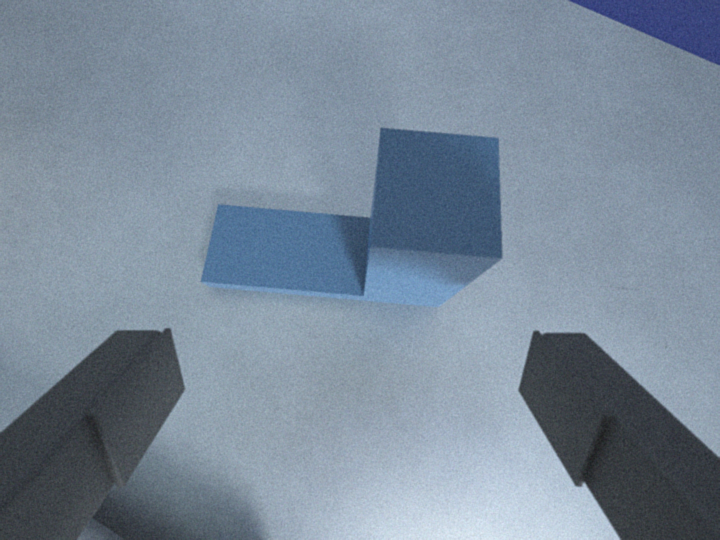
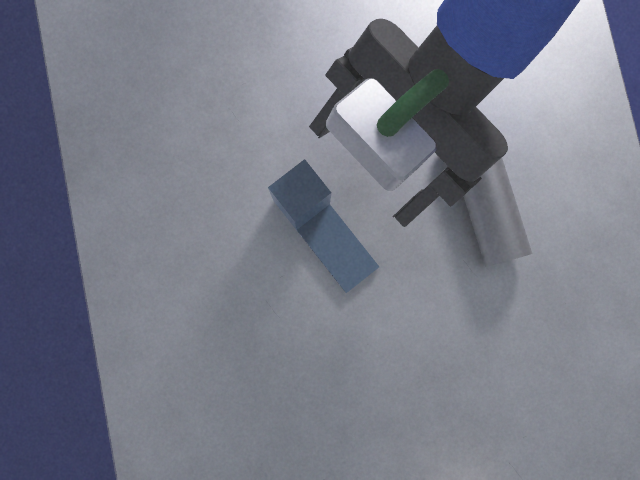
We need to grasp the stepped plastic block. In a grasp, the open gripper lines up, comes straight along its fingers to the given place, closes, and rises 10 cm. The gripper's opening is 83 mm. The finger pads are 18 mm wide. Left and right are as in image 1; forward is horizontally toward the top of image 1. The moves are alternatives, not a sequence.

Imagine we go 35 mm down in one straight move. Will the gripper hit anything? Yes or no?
No

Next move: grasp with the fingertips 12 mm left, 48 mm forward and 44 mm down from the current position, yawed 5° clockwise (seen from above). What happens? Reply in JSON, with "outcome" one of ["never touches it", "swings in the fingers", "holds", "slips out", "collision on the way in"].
{"outcome": "collision on the way in"}

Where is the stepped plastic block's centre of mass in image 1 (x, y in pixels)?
(384, 240)

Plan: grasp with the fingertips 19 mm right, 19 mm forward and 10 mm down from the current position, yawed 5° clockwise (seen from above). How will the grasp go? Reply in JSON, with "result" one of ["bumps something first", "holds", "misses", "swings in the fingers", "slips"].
{"result": "misses"}

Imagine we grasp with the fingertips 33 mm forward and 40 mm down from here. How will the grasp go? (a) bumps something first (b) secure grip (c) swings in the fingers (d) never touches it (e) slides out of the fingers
b

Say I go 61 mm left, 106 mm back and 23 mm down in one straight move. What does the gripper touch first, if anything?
Nothing
